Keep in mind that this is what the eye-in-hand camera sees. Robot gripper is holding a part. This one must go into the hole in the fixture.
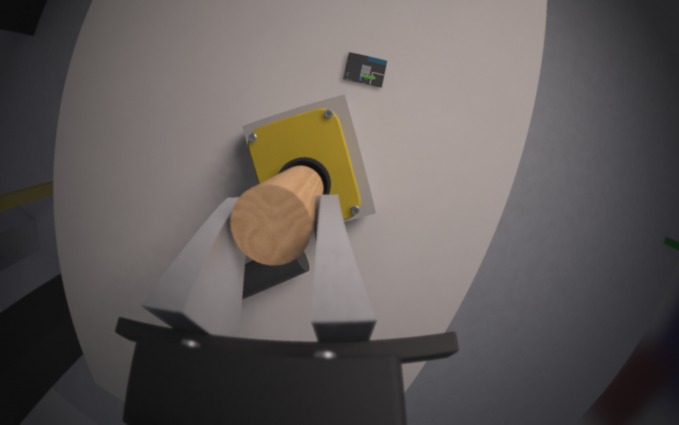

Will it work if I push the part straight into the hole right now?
Yes. It's lined up and straight, so guide it straight in.
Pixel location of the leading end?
[300, 188]
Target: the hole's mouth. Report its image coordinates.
[302, 185]
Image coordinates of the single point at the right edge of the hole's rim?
[324, 185]
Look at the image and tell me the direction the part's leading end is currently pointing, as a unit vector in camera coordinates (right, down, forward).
[-0.01, -0.24, 0.97]
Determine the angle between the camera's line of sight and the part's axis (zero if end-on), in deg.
11.9°
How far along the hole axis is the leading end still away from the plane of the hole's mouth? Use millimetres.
Can't tell exactly from nearly end-on: probably 0 to 18 mm. A side view would settle it.
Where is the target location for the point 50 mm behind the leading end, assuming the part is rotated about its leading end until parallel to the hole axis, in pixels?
[283, 209]
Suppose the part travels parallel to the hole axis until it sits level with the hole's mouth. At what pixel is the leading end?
[302, 185]
